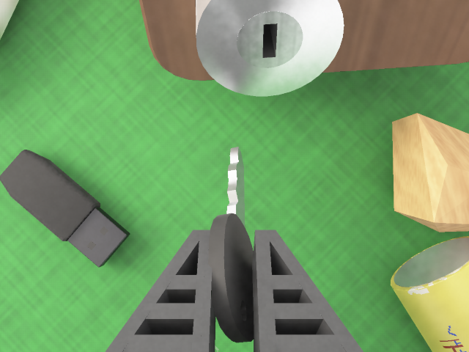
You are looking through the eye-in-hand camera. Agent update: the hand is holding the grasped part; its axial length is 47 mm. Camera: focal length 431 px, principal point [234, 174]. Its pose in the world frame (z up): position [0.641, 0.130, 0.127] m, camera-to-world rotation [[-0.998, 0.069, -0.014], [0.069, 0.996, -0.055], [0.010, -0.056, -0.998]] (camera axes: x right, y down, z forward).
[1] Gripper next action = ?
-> Swing the grasped part's back end 3.6° right, pivoting on its tip. Roll it 15.9° clockwise, as seen from its back end. Move the grasped part 11 mm right and 31 mm towards the camera. Then guide it straight in.
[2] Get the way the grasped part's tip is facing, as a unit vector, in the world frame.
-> [-0.06, -0.83, -0.56]
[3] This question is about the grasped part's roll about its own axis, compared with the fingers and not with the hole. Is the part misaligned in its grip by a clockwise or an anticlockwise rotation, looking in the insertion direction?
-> Anticlockwise
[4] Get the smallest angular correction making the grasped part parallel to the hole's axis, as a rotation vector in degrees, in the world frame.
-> [0, -2, 3]
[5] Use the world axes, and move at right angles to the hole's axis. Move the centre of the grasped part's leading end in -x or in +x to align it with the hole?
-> -x
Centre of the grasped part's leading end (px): [235, 150]
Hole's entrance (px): [269, 41]
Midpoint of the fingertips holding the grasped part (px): [234, 250]
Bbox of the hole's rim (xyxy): [262, 23, 277, 57]
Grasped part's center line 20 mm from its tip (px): [236, 217]
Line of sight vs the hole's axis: 36.5°
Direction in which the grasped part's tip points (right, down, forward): [0.00, -0.80, 0.60]
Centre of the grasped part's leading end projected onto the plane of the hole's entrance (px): [235, 147]
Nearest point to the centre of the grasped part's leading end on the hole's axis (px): [270, 43]
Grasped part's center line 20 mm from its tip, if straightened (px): [241, 216]
